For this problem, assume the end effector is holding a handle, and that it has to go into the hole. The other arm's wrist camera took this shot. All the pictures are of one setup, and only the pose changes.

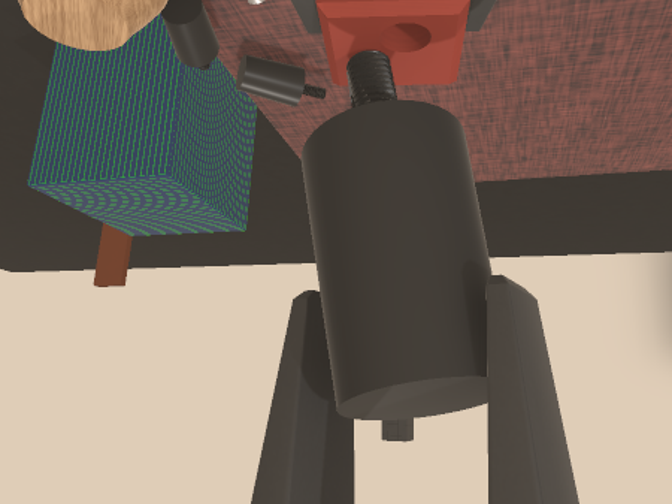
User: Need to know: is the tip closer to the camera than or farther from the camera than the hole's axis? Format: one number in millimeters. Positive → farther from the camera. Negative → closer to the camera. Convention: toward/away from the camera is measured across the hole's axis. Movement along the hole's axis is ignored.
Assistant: +8.2
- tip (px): (368, 64)
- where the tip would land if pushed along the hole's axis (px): (368, 59)
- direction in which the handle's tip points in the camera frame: [-0.11, -0.87, 0.47]

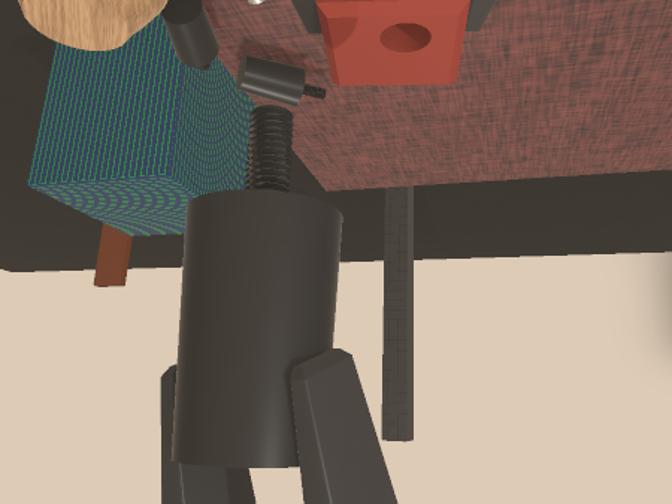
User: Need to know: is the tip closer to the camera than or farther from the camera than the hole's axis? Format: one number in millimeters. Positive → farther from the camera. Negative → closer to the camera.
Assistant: +15.7
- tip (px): (272, 114)
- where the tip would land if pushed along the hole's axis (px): (275, 71)
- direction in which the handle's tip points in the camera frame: [0.03, -0.96, 0.28]

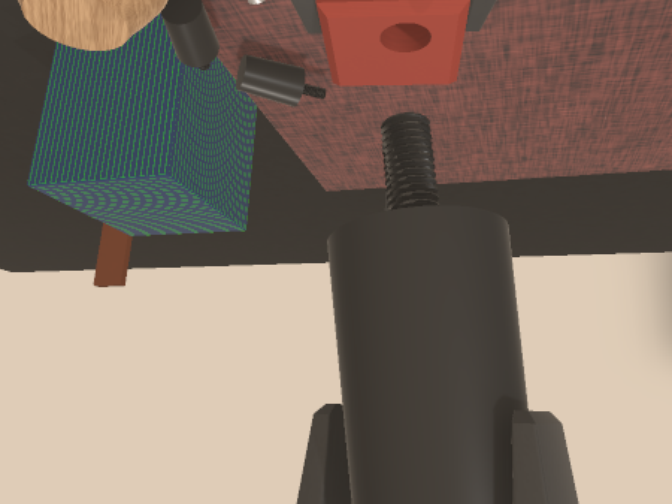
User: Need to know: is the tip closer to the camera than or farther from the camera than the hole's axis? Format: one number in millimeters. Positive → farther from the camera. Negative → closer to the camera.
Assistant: 0.0
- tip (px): (405, 123)
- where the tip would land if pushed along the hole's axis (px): (405, 38)
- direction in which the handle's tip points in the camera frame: [-0.05, -0.94, 0.34]

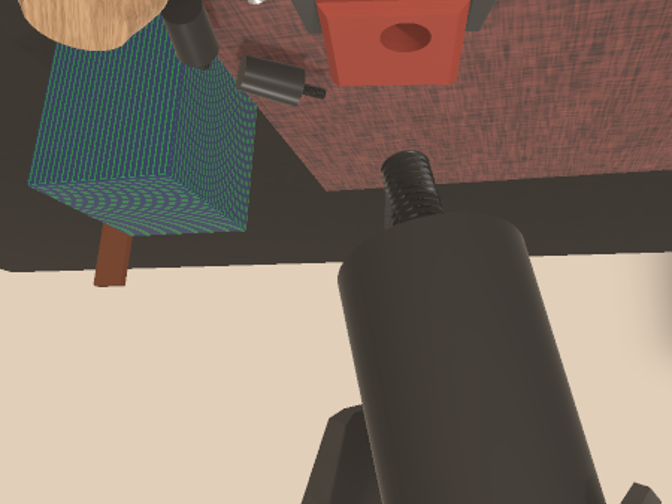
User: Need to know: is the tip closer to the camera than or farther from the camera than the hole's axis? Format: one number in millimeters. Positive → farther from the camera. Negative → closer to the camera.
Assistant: +2.4
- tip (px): (404, 165)
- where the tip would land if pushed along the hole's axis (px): (405, 44)
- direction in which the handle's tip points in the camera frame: [-0.14, -0.81, 0.57]

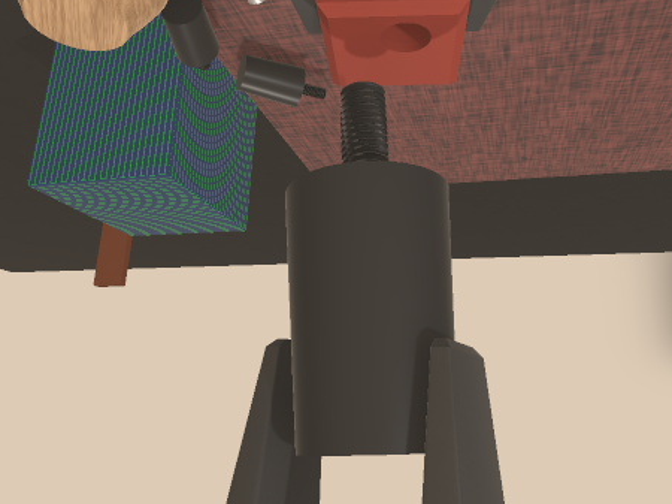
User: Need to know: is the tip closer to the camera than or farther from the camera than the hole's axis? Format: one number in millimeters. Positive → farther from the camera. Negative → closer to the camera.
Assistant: +8.1
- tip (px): (362, 92)
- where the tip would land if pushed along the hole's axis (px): (363, 59)
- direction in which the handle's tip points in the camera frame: [-0.02, -0.94, 0.33]

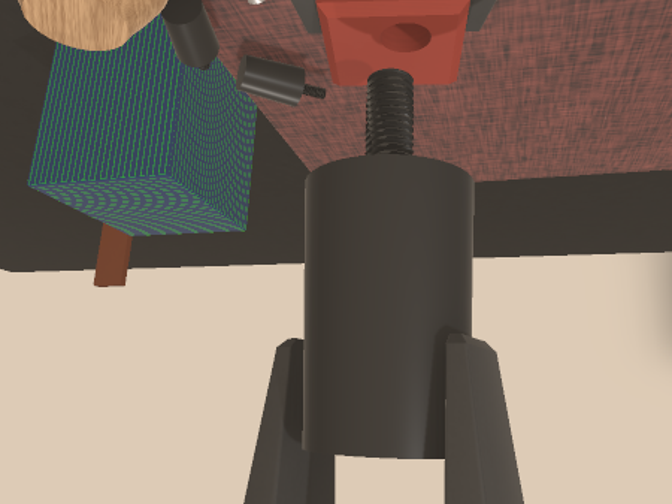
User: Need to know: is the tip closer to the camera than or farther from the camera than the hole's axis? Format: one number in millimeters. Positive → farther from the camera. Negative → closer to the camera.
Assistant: +3.4
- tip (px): (390, 79)
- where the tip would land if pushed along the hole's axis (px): (390, 47)
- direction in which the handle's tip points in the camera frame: [0.04, -0.96, 0.29]

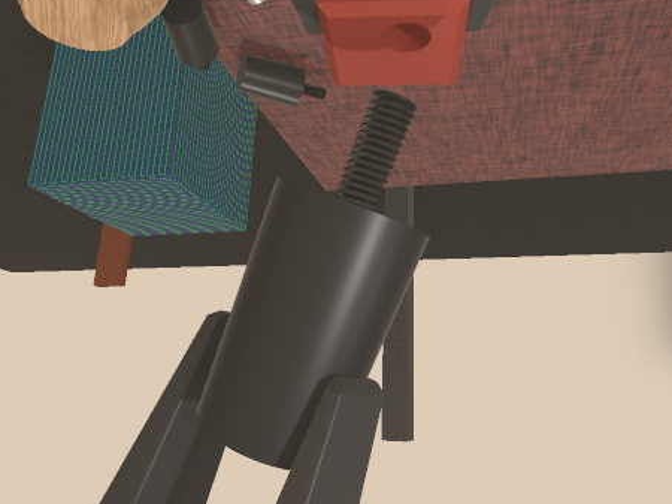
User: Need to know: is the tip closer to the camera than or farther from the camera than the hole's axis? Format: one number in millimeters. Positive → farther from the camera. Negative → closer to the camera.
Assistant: +1.9
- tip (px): (395, 99)
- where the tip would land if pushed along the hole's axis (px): (396, 43)
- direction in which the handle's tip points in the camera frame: [0.37, -0.93, 0.01]

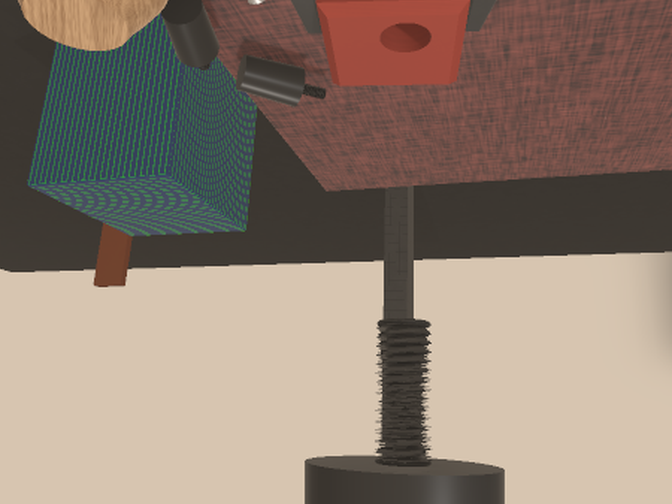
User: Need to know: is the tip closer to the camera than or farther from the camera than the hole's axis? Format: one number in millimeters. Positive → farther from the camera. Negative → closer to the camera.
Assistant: 0.0
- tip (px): (403, 321)
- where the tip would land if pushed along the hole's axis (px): (405, 38)
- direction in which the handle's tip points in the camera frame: [0.04, -0.96, 0.29]
